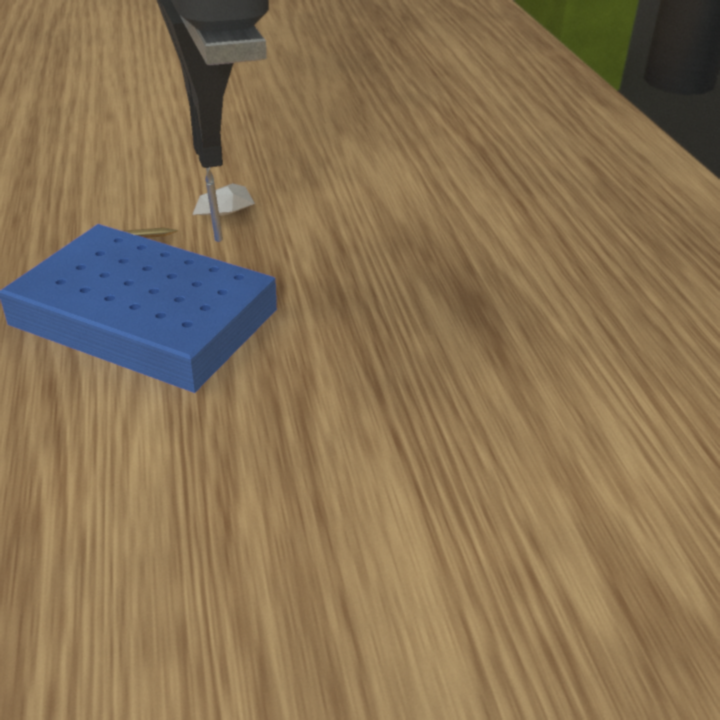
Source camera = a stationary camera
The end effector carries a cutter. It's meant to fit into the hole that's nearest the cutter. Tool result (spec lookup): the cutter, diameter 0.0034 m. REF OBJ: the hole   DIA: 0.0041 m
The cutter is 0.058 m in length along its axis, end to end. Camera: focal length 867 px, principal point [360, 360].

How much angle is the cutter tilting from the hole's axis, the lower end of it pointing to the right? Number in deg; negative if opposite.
3

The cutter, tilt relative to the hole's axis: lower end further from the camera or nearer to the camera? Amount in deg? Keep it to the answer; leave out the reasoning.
0°

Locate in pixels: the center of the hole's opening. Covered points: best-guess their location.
[213, 269]

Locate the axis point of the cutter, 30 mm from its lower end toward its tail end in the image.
[208, 173]

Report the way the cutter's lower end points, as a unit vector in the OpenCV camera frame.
[0.03, 0.77, 0.64]

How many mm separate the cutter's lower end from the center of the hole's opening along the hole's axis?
13 mm

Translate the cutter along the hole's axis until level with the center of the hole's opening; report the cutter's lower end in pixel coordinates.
[221, 267]

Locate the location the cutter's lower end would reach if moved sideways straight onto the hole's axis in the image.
[211, 241]

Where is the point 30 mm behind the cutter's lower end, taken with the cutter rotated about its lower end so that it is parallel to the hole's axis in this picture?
[213, 172]

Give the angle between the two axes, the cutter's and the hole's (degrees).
3°
